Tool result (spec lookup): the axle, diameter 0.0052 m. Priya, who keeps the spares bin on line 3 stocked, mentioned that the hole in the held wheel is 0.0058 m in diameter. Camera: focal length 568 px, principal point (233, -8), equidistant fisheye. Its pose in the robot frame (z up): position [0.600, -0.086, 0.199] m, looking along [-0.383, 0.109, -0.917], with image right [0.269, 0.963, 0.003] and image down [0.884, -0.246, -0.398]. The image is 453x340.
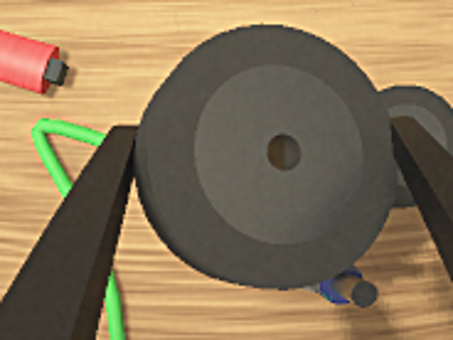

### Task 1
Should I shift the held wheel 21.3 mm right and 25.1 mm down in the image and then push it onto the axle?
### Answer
Not yet. Swing the held wheel's back end 19° left and 2° down in the image, pivoting on its leading end. Then make that move, and slide it straight on.

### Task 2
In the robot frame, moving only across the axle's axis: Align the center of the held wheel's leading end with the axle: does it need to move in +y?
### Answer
Yes

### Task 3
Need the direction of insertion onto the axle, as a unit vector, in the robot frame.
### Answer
[0.00, 0.00, -1.00]

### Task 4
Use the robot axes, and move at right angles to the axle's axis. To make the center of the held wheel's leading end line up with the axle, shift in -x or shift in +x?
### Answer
+x

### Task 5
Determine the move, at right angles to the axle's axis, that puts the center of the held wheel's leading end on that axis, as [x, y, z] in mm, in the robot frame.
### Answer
[29.9, 13.8, 0.0]
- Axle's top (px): (364, 294)
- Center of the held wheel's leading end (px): (253, 164)
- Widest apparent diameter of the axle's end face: 27 px
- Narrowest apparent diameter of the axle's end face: 25 px
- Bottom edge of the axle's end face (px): (364, 307)
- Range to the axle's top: 11.4 cm
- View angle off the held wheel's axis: 22°
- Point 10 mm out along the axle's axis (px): (377, 300)
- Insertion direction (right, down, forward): [0.00, 0.40, 0.92]
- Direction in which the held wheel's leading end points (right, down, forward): [-0.32, 0.41, 0.85]

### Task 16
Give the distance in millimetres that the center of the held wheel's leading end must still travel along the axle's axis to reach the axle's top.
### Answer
Hard to tell when looking along the axis: roughly 4 to 16 mm. A side view would help.
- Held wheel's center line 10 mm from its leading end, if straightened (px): (255, 157)
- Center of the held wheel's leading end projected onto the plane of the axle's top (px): (251, 170)
